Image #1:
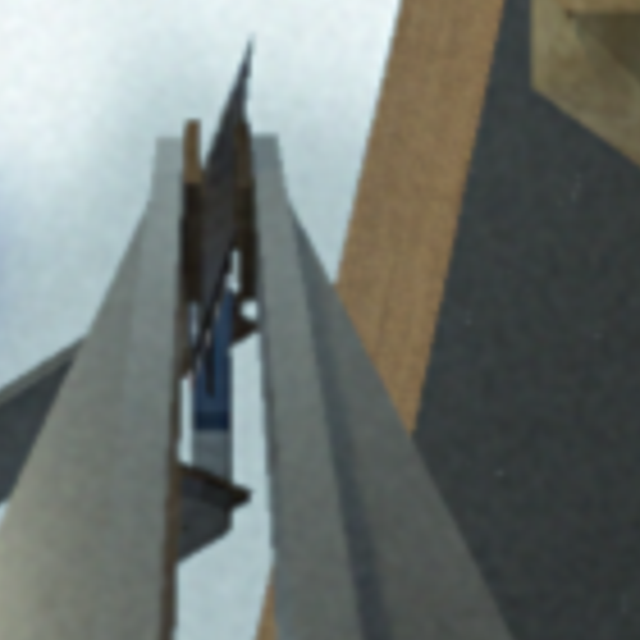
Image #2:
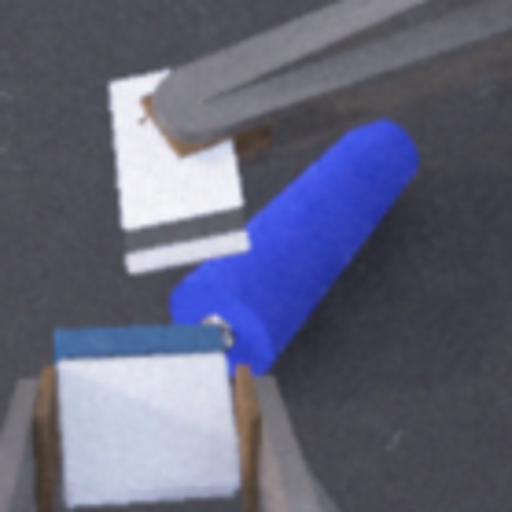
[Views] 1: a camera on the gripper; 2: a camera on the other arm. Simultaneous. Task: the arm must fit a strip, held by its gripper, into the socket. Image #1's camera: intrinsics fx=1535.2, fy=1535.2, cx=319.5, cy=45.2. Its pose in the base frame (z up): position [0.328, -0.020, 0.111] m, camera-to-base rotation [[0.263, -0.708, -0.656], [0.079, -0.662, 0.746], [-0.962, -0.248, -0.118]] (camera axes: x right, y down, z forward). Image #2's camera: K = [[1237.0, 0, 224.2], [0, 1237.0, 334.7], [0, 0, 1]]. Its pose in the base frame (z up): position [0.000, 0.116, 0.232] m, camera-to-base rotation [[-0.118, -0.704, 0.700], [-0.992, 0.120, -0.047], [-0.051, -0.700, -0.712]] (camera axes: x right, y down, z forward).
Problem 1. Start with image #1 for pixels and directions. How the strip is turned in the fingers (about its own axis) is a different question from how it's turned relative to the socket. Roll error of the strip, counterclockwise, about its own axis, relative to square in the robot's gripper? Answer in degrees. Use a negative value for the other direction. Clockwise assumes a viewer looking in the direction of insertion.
-16

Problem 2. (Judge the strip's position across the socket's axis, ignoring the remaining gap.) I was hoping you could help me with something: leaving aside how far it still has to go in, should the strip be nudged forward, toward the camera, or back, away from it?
back

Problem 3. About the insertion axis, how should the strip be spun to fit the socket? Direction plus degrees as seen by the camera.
CCW 16°

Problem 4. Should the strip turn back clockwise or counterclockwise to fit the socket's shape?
counterclockwise
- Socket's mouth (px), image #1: (210, 336)
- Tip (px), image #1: (210, 330)
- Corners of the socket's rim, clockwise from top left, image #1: (205, 280), (213, 280), (214, 396), (206, 396)
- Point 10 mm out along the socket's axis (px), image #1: (210, 293)
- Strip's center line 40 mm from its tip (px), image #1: (227, 128)
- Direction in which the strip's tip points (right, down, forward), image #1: [-0.10, 0.73, 0.67]
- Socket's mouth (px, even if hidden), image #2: (137, 337)
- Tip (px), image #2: (188, 262)
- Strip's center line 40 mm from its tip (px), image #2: (167, 98)
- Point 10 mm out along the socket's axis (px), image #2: (132, 286)
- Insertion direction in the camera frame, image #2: [0.13, 0.84, -0.53]
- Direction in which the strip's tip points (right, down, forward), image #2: [0.12, 0.81, -0.57]
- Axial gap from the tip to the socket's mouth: 15 mm
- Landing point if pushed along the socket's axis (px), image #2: (198, 334)
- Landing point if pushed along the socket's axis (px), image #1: (210, 392)
